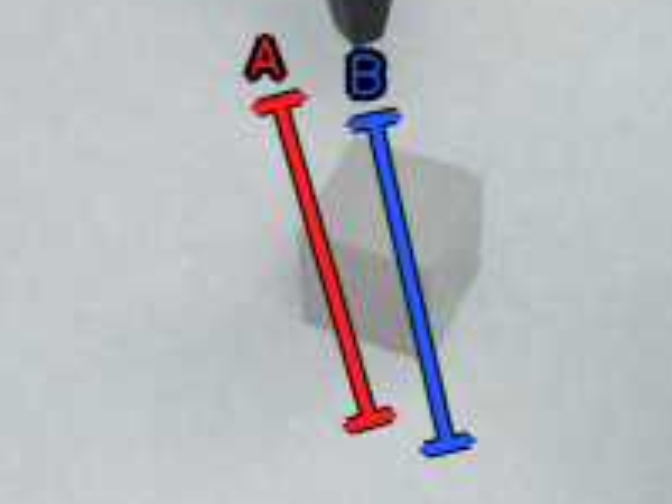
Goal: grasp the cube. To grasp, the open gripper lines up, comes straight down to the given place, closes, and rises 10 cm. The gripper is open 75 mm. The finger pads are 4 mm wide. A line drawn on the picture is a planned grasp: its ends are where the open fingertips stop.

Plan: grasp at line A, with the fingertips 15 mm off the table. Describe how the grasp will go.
It slips out as the fingers close.
